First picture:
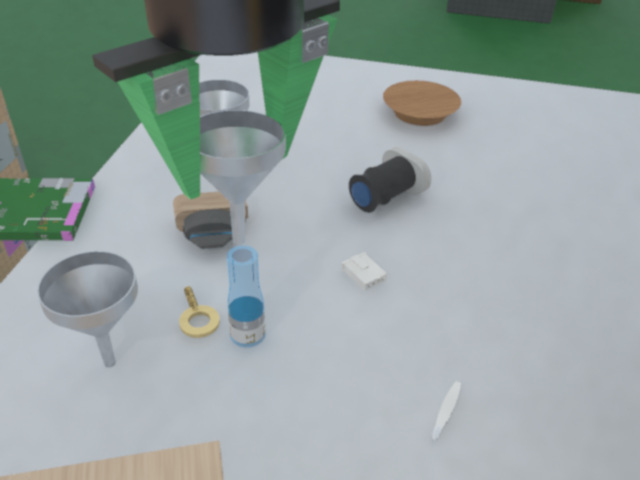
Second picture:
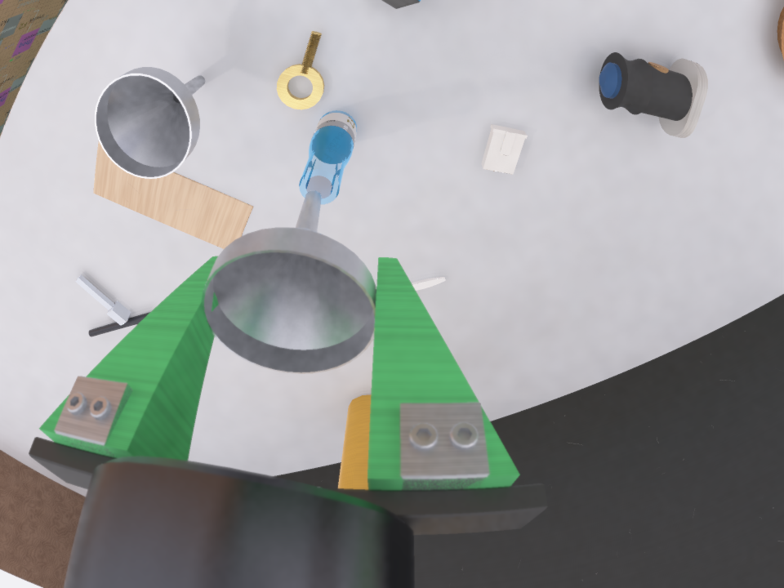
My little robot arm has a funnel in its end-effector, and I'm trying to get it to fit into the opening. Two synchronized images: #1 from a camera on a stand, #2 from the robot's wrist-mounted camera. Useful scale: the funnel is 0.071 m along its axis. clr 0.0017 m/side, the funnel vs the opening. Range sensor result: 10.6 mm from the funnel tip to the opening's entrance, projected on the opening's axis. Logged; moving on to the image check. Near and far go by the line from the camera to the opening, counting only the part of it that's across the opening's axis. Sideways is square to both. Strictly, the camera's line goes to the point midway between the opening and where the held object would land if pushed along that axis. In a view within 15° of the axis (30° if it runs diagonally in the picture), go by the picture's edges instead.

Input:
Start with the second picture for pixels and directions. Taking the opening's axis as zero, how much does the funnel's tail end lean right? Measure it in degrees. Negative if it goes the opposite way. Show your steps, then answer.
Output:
Tip at (313, 197)
50 mm back along its center line: (296, 274)
If it were straight, that would be at (291, 277)
The difference has a component of 4.8 px right
At about 2.98 px/mm, that's 4.8 / 2.98 = 1.6 mm
Its tail end leans asin(1.6 / 50) = 2° that way, so its tip points left
=> 2

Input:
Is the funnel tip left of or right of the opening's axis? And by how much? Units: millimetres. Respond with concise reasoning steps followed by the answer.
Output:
Tip at (313, 197), opening at (319, 187)
Gap along the axis ≈ 10.6 mm
Pushed straight in, it lands at (317, 185)
Its miss has a component of 2.5 px left
Scale that way ≈ 2.22 px/mm
Offset = 2.5 / 2.22 = 1.1 mm
=> left, 1.1 mm

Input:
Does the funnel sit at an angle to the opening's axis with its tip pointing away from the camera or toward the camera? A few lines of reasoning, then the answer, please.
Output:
Tip at (313, 197)
50 mm back along its center line: (296, 274)
If it were straight, that would be at (291, 277)
The difference has a component of 4.2 px toward the camera
At about 2.15 px/mm, that's 4.2 / 2.15 = 2.0 mm
Its tail end leans asin(2.0 / 50) = 2° that way, so its tip points away from the camera
=> away
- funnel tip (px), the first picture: (239, 241)
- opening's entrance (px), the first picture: (242, 255)
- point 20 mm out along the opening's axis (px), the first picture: (240, 229)
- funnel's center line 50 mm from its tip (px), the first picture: (235, 167)
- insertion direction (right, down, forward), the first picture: [-0.02, 0.76, 0.65]
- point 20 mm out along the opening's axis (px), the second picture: (312, 212)
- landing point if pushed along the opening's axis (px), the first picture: (240, 254)

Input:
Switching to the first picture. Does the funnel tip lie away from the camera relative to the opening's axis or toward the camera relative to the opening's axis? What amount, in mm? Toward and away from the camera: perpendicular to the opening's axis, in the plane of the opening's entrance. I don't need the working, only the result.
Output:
away, 0.6 mm
